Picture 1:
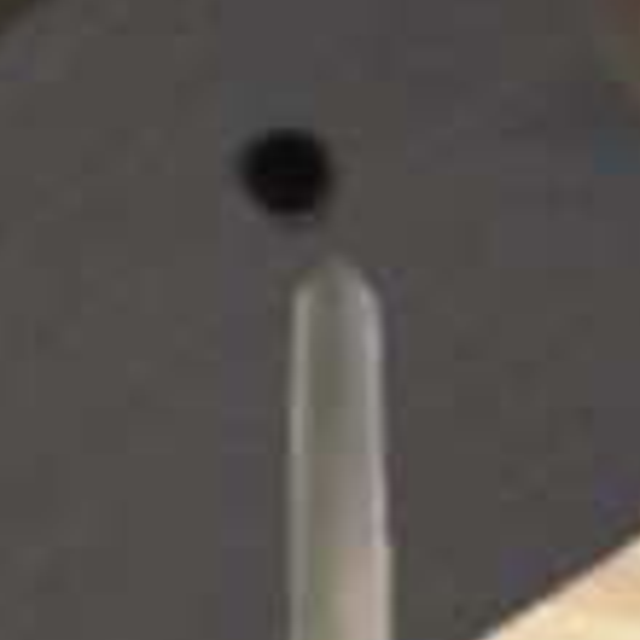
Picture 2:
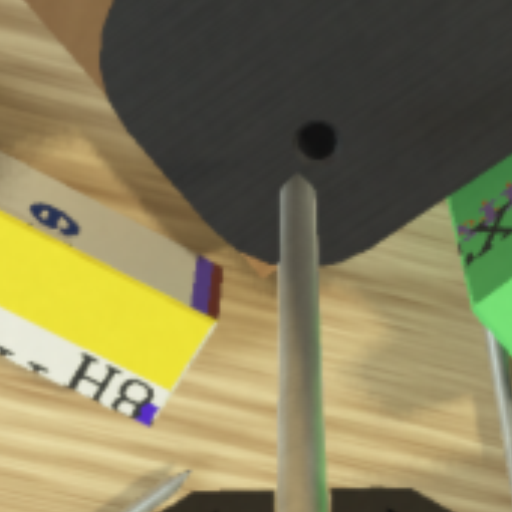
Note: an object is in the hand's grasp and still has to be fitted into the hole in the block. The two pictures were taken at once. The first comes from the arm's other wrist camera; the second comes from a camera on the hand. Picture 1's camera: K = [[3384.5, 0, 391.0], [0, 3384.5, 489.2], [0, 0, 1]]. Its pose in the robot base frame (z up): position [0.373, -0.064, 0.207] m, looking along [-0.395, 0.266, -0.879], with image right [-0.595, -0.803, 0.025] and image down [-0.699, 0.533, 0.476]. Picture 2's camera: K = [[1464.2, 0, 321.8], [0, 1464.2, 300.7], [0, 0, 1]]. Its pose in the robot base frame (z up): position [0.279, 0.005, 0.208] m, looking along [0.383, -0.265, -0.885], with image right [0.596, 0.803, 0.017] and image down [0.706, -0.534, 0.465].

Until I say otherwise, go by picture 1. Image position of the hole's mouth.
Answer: (286, 180)

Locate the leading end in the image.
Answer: (335, 259)

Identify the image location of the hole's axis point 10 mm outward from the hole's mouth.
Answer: (285, 273)

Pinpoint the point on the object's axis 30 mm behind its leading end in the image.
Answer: (340, 610)

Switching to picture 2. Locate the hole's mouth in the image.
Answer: (317, 143)

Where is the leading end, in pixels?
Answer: (297, 174)

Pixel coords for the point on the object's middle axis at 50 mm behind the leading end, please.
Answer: (301, 464)

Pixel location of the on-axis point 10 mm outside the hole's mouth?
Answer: (319, 181)

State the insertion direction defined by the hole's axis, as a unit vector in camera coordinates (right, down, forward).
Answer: [-0.02, -0.47, 0.89]

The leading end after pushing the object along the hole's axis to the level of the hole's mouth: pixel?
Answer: (297, 143)

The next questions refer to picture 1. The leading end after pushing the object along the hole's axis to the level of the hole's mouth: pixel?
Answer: (333, 182)

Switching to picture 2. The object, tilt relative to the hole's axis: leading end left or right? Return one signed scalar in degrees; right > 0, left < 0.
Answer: 0

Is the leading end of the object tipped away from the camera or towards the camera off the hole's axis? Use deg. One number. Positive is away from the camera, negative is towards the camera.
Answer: 0

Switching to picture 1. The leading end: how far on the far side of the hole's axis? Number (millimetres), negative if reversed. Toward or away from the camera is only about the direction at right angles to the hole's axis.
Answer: 0.1
